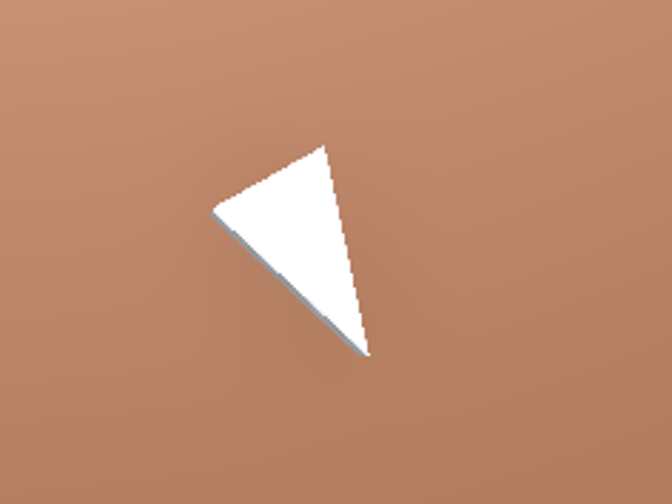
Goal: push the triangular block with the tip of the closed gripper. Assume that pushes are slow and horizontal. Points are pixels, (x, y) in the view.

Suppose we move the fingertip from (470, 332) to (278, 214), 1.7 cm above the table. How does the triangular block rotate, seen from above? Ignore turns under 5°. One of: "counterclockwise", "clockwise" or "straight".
straight
